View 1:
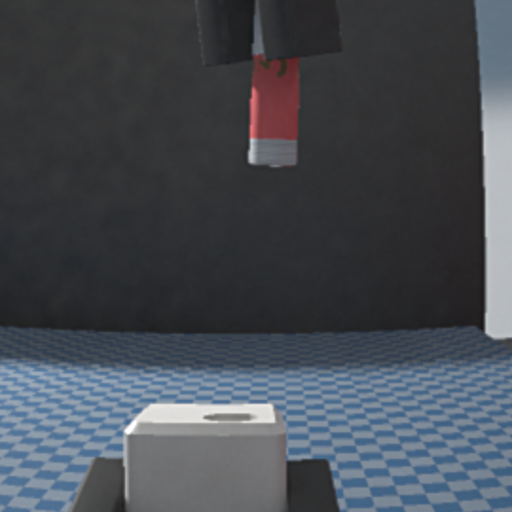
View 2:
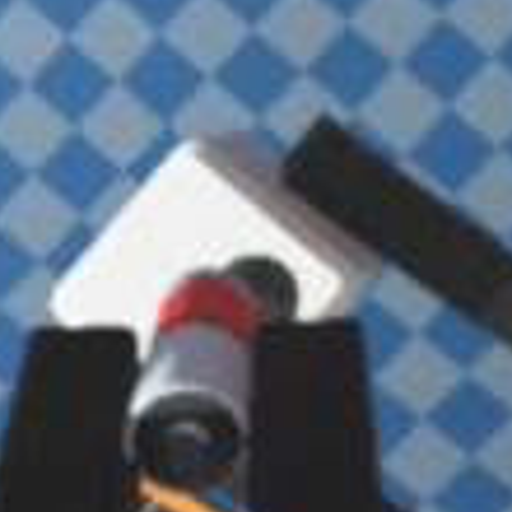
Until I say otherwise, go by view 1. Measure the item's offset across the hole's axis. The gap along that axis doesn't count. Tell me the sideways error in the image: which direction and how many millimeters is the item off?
Right, 9.8 mm
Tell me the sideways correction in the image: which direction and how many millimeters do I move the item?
Left, 9.8 mm
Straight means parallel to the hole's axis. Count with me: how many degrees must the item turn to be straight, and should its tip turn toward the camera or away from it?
12 degrees, toward the camera.
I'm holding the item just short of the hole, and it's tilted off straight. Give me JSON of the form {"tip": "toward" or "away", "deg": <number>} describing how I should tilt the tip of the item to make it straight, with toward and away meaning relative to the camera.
{"tip": "toward", "deg": 12}
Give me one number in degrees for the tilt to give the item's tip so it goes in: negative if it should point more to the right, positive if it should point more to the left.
-3°
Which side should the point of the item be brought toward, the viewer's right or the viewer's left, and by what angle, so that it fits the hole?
The viewer's right, 3°
